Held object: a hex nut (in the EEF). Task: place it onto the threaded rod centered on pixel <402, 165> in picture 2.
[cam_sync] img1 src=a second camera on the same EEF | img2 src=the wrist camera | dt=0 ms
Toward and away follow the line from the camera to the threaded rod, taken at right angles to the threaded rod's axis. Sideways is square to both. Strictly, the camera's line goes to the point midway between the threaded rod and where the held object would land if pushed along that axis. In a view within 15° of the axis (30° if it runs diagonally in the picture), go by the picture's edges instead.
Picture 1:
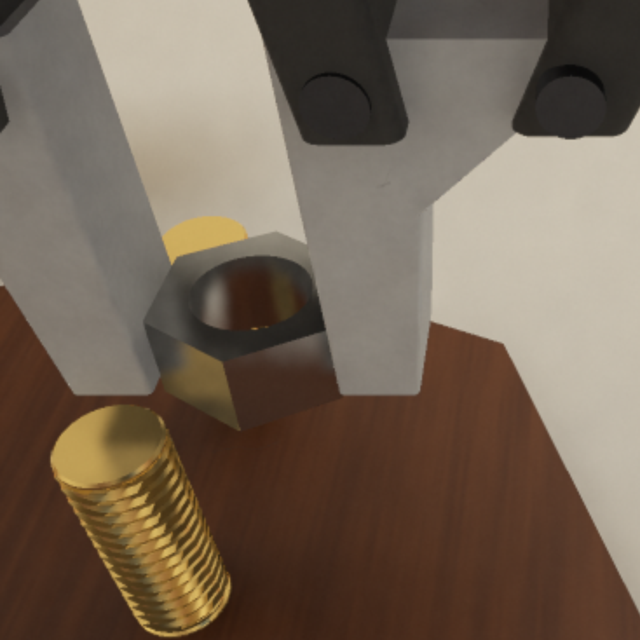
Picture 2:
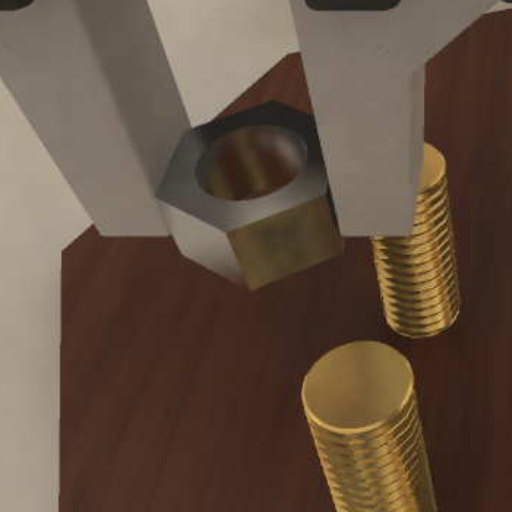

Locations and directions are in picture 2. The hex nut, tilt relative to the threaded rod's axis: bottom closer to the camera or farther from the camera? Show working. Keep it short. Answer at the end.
If it were straight, the hex nut would be seen about 48° from end-on
It's seen about 46° from end-on
Its tail end leans 48 - 46 = 2° closer to the camera, so its bottom points farther from the camera
Answer: Farther

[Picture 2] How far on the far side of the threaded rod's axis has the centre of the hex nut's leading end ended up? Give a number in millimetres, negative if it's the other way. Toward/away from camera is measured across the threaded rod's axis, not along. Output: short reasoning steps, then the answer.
Picture 2: bottom at (273, 221), threaded rod at (402, 165)
Picture 1: bottom at (267, 362), threaded rod at (108, 442)
Let g be the gap along the axis, d the offset away from picture 2's camera, and s the offset to the right in picture 2
s ≈ -14.2 mm
In picture 2 it looks -3.9 mm out along the axis: 0.76 g + 0.65 d + 0.06 s = -3.9
In picture 1 it looks 0.9 mm out along the axis: 0.72 g - 0.66 d + 0.22 s = 0.9
Solving: g = 0.6 mm, d = -5.4 mm
Answer: -5.4

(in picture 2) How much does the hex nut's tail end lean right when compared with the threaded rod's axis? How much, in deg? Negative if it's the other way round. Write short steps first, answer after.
Bottom at (273, 221)
10 mm back along its center line: (247, 149)
If it were straight, that would be at (252, 146)
The difference has a component of 5.0 px left
At about 11.04 px/mm, that's 5.0 / 11.04 = 0.5 mm
Its tail end leans asin(0.5 / 10) = 3° that way, so its bottom points right
Answer: -3

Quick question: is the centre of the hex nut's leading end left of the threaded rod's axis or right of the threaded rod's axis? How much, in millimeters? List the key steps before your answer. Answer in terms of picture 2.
Bottom at (273, 221), threaded rod at (402, 165)
Gap along the axis ≈ 0.6 mm
Pushed straight on, it lands at (275, 225)
Its miss has a component of 136.6 px left
Scale that way ≈ 9.59 px/mm
Offset = 136.6 / 9.59 = 14.2 mm
Answer: Left, 14.2 mm

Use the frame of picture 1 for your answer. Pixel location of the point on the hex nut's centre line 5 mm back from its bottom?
(258, 321)

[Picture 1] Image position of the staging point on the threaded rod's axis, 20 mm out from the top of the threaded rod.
(20, 264)

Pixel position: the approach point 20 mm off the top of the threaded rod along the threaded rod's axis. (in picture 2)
(379, 7)

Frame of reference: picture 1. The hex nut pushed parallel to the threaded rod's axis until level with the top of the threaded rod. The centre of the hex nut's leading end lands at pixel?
(268, 366)

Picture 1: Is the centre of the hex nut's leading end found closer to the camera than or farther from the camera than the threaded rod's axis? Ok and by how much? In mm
Farther, 2.4 mm

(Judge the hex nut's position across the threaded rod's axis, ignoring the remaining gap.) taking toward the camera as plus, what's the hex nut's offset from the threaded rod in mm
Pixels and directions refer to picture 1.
-2.4 mm

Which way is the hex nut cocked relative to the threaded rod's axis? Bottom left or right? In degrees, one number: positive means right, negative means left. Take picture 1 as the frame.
-3

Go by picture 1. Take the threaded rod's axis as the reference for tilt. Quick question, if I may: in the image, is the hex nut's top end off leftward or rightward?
It is off 3° rightward.

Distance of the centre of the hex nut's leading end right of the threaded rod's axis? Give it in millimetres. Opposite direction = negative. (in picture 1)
+15.1

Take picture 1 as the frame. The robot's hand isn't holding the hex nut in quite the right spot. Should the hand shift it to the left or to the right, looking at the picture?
It should shift it to the left.
